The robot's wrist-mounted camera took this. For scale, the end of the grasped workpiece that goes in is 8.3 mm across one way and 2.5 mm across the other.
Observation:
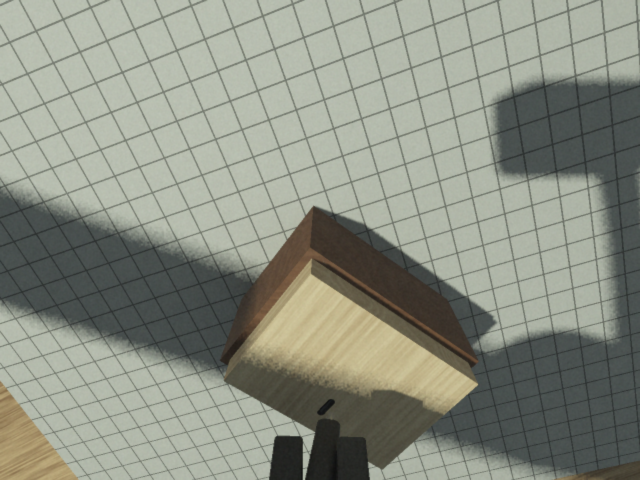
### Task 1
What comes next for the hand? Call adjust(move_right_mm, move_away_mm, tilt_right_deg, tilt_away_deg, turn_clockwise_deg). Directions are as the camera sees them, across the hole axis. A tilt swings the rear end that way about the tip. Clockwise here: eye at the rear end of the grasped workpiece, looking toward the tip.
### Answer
adjust(-1.7, 0.5, 8, 5, 36)
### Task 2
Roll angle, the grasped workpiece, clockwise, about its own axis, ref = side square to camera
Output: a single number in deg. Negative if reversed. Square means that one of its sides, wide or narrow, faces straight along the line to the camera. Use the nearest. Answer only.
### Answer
-6
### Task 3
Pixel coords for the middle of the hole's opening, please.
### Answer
(326, 407)
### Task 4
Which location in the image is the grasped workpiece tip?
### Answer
(331, 422)
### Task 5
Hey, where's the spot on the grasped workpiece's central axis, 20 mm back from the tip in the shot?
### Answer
(322, 471)
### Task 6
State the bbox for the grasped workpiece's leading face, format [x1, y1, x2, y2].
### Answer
[327, 411, 335, 432]
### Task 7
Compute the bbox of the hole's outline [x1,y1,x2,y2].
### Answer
[317, 399, 335, 415]
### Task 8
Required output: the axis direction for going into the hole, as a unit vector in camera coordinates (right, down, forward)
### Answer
[0.01, -0.39, 0.92]
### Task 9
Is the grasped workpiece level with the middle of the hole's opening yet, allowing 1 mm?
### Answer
No
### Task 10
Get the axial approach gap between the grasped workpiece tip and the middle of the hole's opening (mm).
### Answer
7.0 mm
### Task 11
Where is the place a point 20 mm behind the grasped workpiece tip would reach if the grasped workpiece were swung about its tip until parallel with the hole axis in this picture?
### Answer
(332, 476)
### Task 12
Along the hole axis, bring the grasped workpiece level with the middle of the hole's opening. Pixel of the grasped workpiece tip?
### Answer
(330, 406)
